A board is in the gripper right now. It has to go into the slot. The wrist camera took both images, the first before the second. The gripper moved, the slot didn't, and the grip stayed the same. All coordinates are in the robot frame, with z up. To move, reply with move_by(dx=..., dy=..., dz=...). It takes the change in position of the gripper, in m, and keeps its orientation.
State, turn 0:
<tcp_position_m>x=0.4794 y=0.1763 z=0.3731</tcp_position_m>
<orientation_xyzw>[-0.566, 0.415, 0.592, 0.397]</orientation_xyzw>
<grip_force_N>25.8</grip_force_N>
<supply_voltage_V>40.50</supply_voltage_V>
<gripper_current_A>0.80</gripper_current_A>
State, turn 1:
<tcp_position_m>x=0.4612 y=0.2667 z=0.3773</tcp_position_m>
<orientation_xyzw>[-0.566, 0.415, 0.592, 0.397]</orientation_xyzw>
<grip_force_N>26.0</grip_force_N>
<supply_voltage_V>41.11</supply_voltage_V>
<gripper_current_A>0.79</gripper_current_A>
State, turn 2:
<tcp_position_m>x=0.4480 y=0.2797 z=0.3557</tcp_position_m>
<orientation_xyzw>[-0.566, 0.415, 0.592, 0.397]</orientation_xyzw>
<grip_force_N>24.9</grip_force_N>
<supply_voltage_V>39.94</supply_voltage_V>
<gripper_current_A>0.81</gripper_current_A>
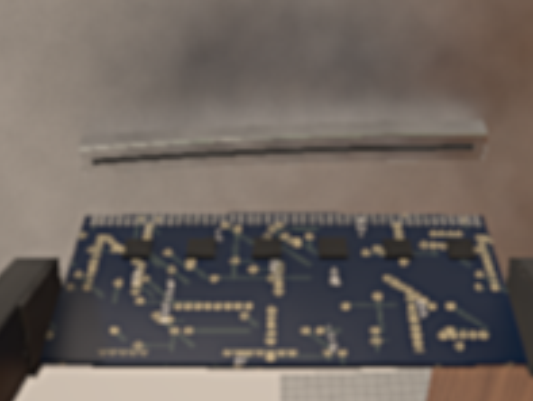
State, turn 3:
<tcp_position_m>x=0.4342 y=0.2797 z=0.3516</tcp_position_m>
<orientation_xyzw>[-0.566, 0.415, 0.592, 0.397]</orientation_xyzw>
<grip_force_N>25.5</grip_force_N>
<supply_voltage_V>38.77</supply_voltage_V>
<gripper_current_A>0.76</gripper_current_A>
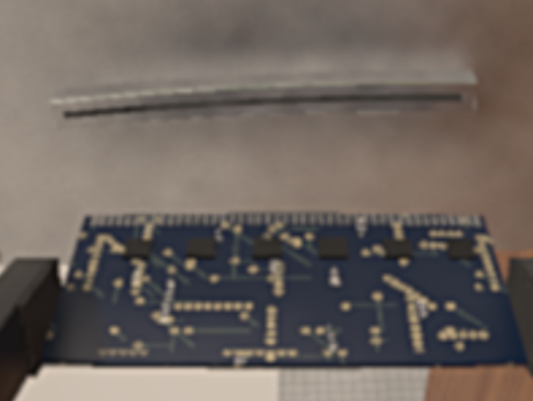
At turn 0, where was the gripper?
x=0.4794 y=0.1763 z=0.3731

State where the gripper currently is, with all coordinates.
x=0.4342 y=0.2797 z=0.3516
